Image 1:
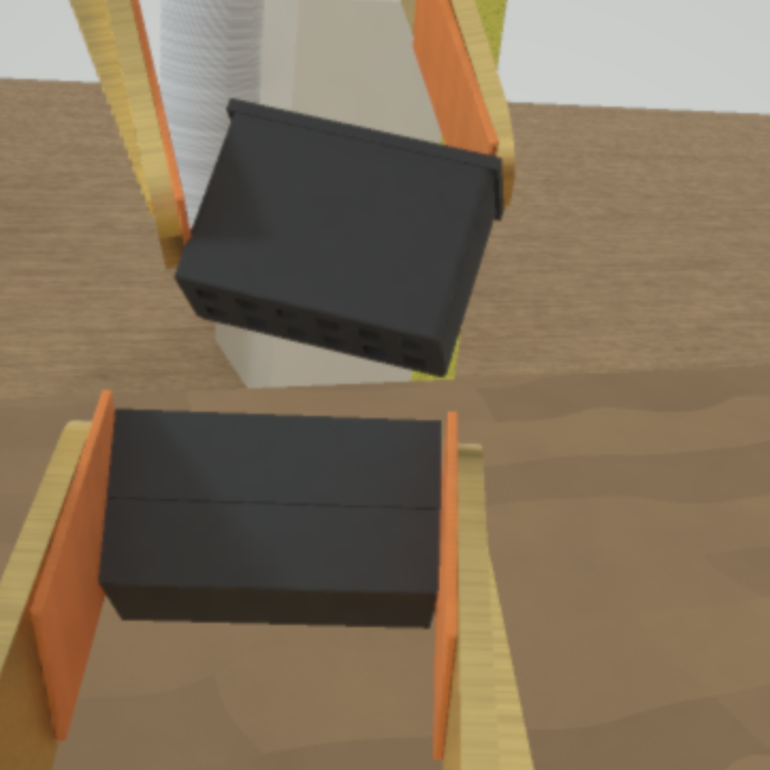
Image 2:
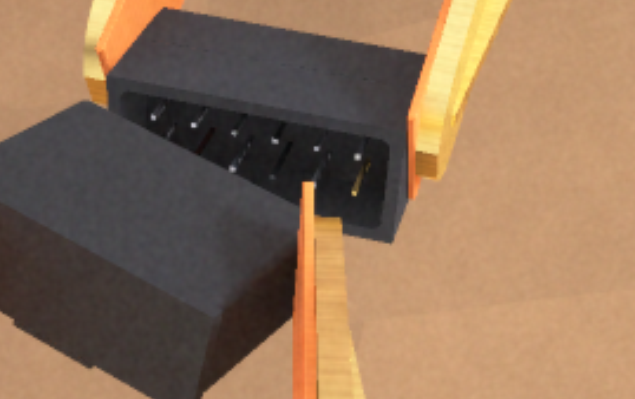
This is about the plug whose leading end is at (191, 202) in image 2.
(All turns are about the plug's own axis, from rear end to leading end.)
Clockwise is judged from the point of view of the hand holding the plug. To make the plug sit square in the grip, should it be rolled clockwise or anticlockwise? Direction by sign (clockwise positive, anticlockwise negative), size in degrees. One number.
-11

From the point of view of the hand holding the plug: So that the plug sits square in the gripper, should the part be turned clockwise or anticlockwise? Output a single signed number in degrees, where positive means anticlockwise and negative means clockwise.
11

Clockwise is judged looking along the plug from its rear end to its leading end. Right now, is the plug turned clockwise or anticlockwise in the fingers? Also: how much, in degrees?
clockwise, 11 degrees

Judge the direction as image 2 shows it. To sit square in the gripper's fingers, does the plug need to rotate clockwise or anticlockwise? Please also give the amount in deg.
anticlockwise, 11 degrees
